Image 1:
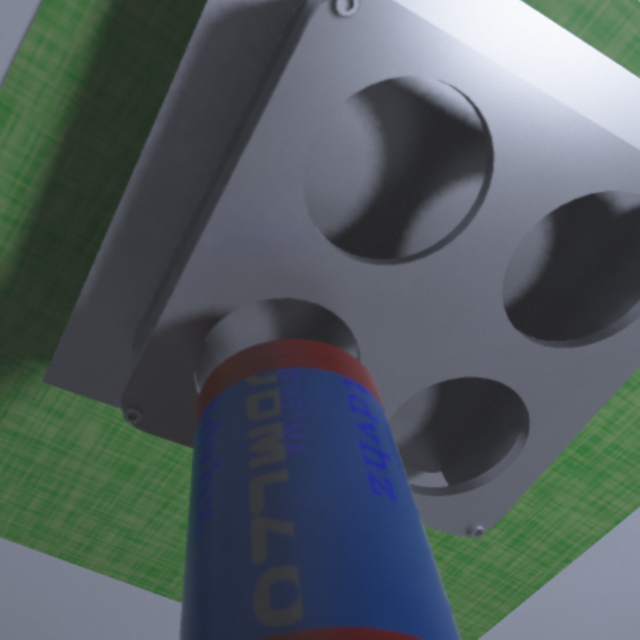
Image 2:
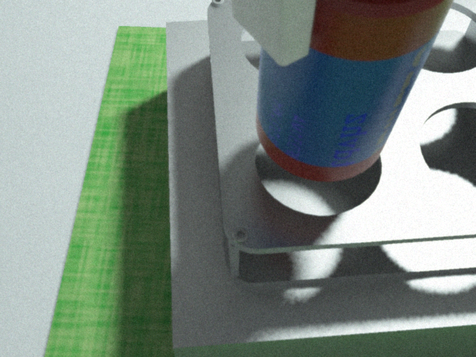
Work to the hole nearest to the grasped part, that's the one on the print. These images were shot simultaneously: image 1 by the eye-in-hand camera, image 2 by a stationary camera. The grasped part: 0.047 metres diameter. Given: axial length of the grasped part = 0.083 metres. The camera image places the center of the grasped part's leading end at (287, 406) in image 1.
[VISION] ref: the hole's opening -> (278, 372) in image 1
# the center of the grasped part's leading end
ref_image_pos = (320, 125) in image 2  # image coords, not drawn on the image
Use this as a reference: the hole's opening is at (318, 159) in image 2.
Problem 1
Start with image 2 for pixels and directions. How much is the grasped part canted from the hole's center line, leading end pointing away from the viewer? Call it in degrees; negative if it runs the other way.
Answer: 6
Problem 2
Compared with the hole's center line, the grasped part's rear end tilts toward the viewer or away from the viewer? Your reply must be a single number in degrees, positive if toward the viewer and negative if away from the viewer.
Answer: 6
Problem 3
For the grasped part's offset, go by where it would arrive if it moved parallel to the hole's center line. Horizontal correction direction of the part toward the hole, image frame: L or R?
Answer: R
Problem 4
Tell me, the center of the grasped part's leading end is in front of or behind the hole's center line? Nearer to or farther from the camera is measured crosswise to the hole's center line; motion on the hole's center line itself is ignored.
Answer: behind
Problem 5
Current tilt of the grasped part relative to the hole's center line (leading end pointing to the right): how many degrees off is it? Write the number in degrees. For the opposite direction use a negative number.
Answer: -2
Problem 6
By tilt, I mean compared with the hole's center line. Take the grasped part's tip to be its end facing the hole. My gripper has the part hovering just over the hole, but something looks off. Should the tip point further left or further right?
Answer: Further right.
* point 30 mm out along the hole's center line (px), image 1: (294, 444)
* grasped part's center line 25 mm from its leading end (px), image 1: (297, 487)
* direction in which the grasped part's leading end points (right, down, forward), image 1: [-0.02, -0.50, 0.87]
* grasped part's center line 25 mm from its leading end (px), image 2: (331, 84)
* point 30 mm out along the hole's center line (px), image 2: (329, 109)
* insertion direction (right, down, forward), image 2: [-0.01, 0.55, 0.84]
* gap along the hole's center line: 18.6 mm
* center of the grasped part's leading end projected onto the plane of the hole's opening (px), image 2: (314, 155)
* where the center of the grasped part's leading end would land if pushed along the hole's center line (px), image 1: (277, 365)
